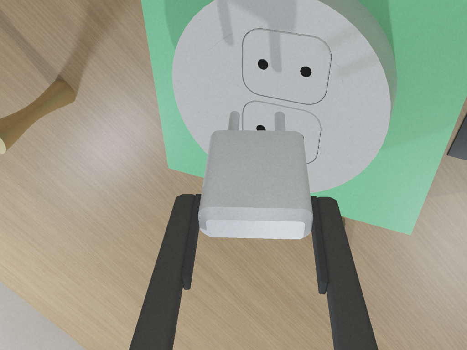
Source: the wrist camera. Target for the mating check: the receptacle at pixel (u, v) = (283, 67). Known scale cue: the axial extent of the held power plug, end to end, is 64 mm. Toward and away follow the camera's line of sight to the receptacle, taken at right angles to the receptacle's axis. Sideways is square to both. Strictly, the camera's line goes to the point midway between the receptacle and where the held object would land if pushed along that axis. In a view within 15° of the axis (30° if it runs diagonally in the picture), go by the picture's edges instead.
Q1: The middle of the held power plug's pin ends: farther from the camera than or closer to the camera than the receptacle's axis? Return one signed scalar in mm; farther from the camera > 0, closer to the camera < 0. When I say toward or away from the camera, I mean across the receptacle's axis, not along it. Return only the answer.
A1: 16.7
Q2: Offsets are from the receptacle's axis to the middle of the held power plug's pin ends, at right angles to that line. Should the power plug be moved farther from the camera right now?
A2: No
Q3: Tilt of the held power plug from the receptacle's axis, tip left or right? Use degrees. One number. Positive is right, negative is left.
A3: -18
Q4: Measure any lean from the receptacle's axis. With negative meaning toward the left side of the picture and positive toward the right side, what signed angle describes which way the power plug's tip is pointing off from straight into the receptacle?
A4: -18°
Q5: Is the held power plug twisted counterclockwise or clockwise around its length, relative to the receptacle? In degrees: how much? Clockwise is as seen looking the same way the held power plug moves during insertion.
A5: 0 degrees
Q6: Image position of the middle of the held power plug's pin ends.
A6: (257, 114)
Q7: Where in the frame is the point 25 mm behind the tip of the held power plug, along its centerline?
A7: (256, 151)
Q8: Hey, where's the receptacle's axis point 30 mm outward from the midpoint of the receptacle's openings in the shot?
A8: (258, 102)
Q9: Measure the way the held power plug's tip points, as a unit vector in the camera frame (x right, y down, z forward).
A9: [0.05, -0.67, 0.74]
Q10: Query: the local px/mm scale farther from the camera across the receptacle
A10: 2.1
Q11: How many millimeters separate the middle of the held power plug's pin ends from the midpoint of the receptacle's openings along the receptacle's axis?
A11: 15.2 mm
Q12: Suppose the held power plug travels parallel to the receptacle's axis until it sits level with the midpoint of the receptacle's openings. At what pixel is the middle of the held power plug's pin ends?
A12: (269, 97)
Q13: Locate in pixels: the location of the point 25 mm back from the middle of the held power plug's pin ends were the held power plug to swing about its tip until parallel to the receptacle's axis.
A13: (233, 147)
